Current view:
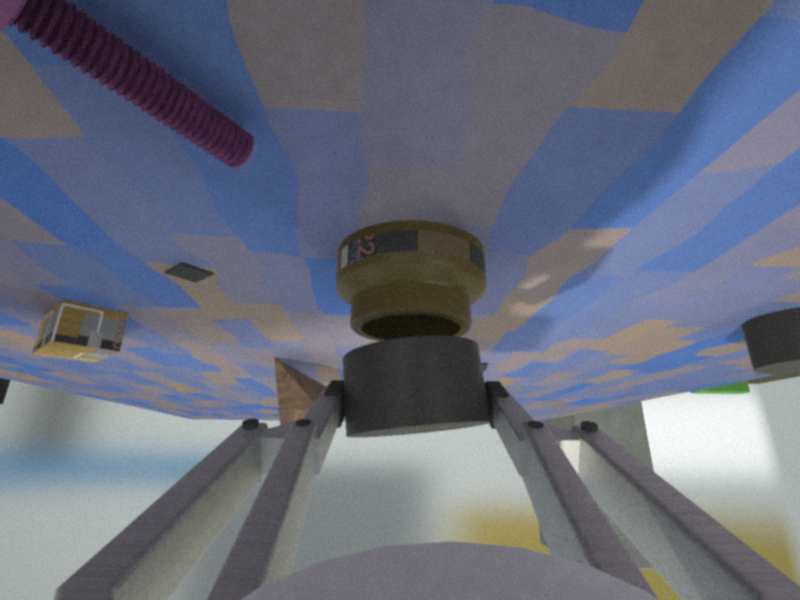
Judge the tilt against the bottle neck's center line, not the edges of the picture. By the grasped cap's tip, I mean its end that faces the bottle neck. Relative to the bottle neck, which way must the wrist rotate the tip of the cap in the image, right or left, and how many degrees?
Right, 6 degrees
